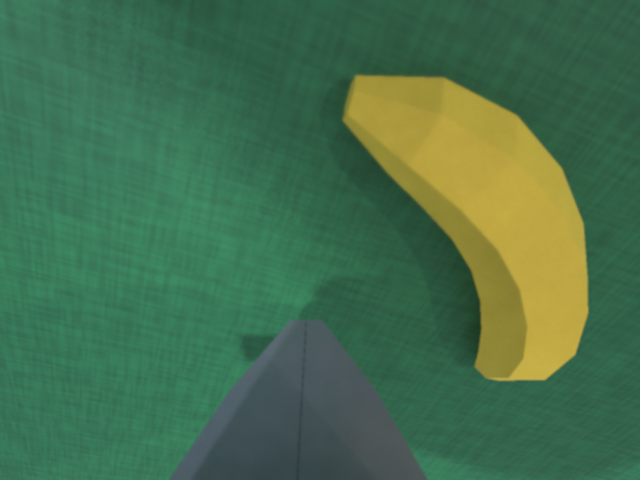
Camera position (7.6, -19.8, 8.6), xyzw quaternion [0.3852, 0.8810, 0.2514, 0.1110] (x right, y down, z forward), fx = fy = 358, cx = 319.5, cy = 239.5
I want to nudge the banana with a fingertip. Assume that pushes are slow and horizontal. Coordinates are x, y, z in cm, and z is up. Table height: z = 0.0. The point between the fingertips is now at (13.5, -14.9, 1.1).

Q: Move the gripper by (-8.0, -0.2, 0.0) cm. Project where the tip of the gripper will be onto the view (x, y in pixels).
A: (562, 112)

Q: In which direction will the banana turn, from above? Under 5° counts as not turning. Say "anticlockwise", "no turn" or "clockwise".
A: clockwise

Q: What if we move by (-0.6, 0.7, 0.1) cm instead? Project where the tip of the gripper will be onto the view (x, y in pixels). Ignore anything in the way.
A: (338, 328)
